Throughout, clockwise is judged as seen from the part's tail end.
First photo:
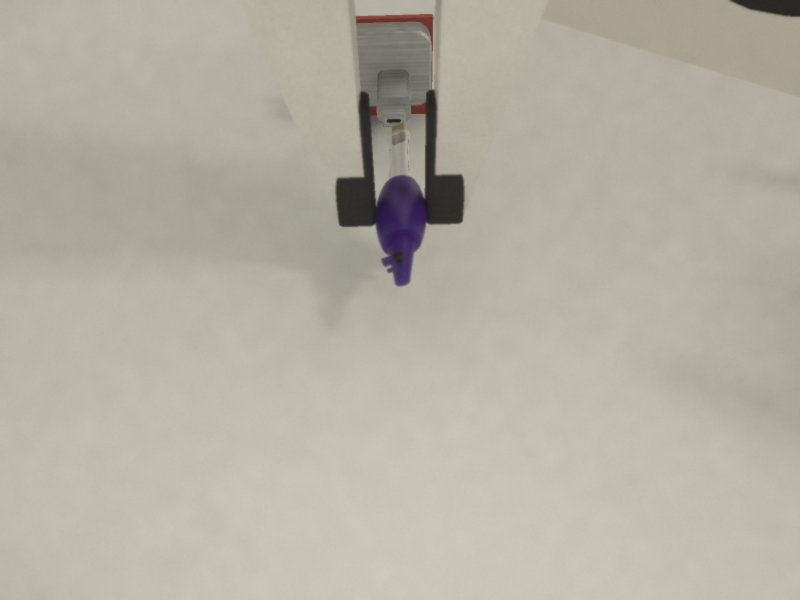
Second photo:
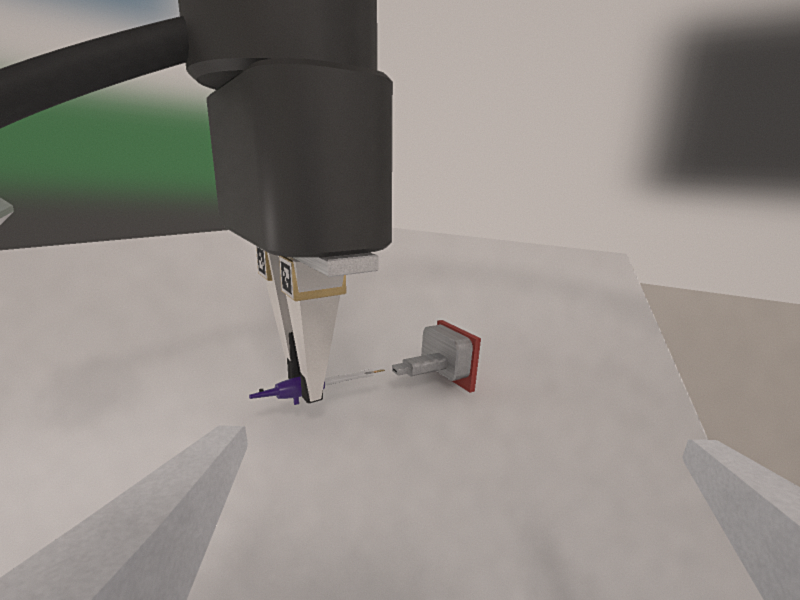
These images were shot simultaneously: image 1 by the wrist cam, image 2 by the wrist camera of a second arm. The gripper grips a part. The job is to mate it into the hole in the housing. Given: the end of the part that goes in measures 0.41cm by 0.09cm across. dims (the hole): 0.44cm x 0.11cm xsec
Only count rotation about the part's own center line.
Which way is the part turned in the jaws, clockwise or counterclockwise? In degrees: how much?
Counterclockwise, 20.4°
